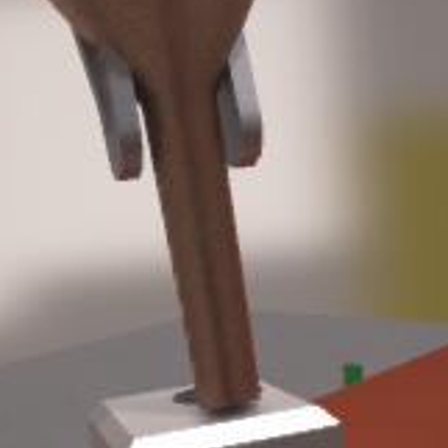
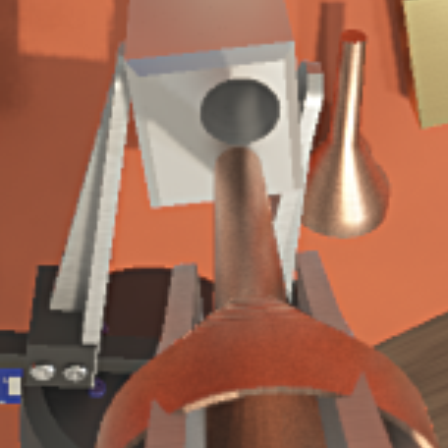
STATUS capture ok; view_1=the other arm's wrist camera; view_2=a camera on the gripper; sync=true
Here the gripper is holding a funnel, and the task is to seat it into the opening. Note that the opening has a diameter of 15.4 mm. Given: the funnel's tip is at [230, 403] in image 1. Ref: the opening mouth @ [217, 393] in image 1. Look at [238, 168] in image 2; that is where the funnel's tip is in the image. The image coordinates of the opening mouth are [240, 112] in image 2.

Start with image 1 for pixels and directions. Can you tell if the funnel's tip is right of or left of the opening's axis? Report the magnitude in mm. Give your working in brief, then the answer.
Leading end at [230, 403], opening at [217, 393]
Gap along the axis ≈ 0.9 mm
Pushed straight in, it lands at [230, 408]
Its miss has a component of 11.8 px right
Scale that way ≈ 6.35 px/mm
Offset = 11.8 / 6.35 = 1.9 mm
=> 1.9 mm right

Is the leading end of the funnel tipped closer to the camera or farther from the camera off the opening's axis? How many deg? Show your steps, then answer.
If it were straight, the funnel would be seen about 77° from end-on
It's seen about 86° from end-on
Its rear end leans 86 - 77 = 9° farther from the camera, so its leading end points closer to the camera
=> 9° closer

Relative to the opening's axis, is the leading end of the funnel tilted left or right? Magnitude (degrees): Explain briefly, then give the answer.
Leading end at [230, 403]
50 mm back along its center line: [175, 80]
If it were straight, that would be at [189, 65]
The difference has a component of 15.7 px left
At about 6.71 px/mm, that's 15.7 / 6.71 = 2.3 mm
Its rear end leans asin(2.3 / 50) = 3° that way, so its leading end points right
=> 3° right

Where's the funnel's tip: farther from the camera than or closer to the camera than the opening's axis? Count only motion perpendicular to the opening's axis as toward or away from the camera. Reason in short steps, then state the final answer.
Image 1: leading end at [230, 403], opening at [217, 393]
Image 2: leading end at [238, 168], opening at [240, 112]
Let g be the gap along the axis, d the offset away from image 1's camera, and s the offset to the right in image 1
s ≈ 1.9 mm
In image 1 it looks -1.7 mm out along the axis: 0.98 g + 0.2 d = -1.7
In image 2 it looks 10.9 mm out along the axis: 0.57 g - 0.79 d + 0.23 s = 10.9
Solving: g = 0.8 mm, d = -12.6 mm
=> Closer
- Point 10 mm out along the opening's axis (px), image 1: [209, 333]
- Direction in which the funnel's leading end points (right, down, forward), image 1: [0.17, 0.98, -0.06]
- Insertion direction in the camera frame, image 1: [0.12, 0.99, 0.08]
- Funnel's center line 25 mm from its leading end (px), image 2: [245, 241]
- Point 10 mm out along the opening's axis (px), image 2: [244, 143]
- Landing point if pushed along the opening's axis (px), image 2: [237, 165]

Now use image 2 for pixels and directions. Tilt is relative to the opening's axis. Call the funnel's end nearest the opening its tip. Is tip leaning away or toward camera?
away

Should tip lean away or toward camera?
toward
